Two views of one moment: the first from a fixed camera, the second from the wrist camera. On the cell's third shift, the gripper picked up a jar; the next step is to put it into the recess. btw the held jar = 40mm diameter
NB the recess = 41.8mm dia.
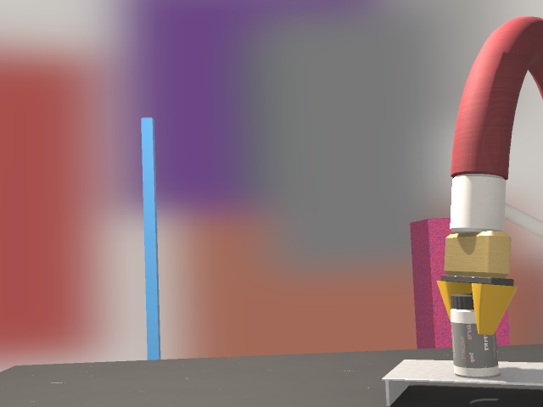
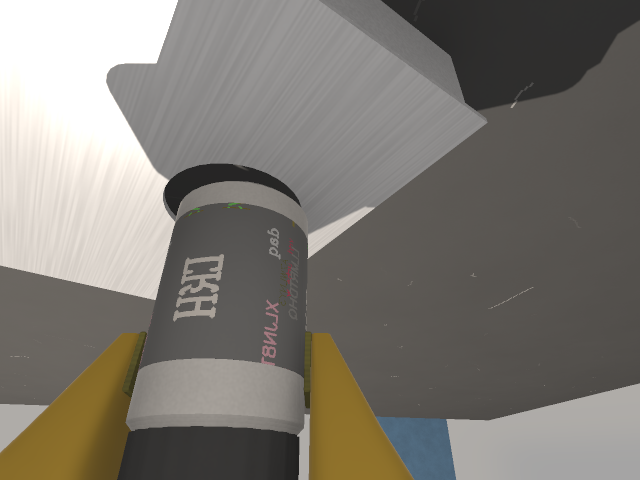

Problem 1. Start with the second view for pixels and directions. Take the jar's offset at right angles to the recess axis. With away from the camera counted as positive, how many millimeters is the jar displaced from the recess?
3.0 mm
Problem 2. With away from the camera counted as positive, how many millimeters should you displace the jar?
-3.0 mm
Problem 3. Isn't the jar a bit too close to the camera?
No
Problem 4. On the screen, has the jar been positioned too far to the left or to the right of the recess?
It has been positioned too far to the right.
